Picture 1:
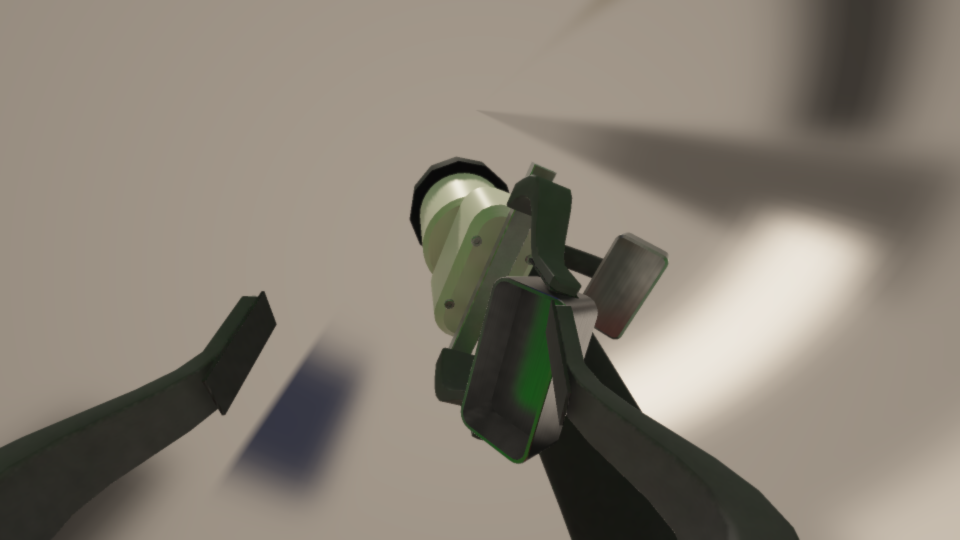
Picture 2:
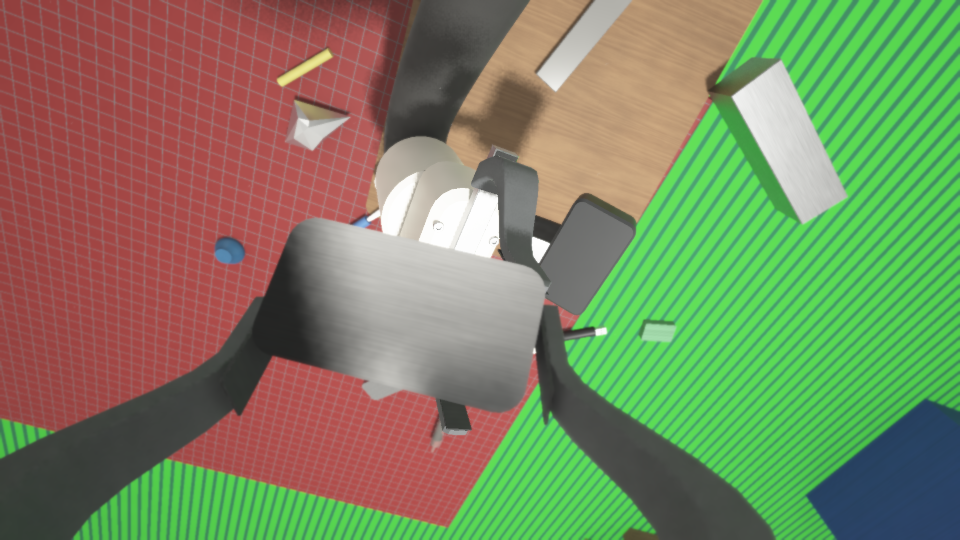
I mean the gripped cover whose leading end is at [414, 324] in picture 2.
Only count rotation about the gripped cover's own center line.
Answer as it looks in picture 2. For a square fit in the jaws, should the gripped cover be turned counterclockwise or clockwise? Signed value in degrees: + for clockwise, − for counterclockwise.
-12
